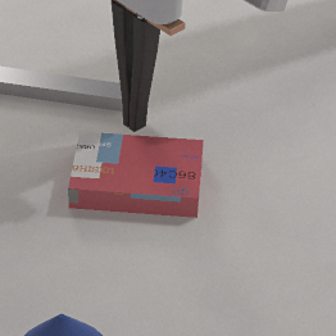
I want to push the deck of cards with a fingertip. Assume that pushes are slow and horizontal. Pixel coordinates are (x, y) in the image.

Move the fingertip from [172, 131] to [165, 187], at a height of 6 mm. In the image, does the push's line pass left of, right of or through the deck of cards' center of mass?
Right of it

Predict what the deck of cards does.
It slides, and turns clockwise by about 40° (seen from above).
